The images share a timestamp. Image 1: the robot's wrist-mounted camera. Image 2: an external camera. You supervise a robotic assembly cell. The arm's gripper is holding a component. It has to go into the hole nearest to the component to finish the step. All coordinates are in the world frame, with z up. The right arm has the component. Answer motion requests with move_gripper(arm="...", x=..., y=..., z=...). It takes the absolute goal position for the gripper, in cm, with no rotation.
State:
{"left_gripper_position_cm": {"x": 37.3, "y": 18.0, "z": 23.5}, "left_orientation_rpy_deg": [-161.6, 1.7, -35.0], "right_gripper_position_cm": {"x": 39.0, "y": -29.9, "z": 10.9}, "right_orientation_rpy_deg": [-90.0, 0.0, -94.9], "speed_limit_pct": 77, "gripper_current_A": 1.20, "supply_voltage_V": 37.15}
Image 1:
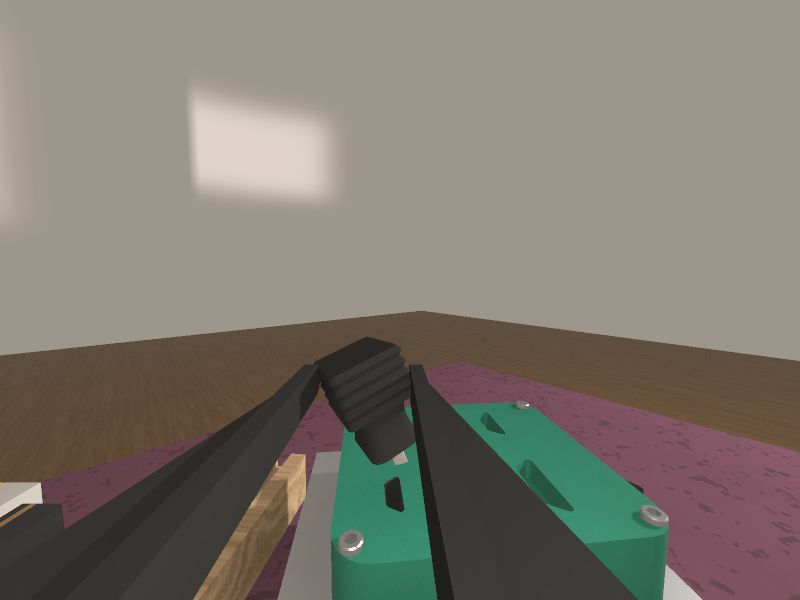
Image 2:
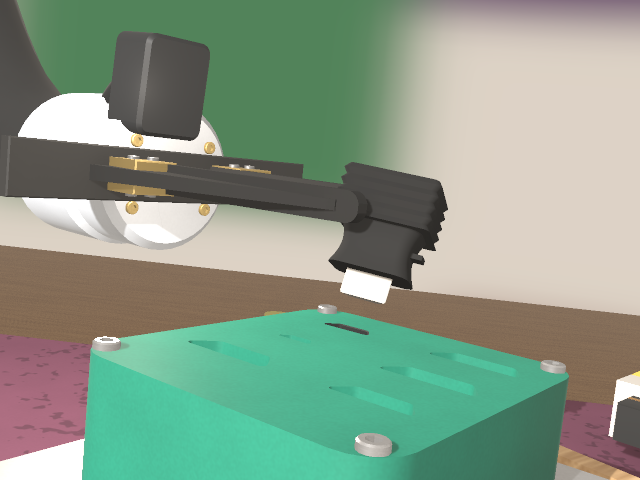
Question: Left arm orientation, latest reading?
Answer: [-161.6, 1.7, -35.0]
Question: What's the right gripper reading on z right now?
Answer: 10.9 cm
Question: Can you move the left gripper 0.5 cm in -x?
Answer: move_gripper(arm="left", x=36.8, y=18.0, z=23.5)
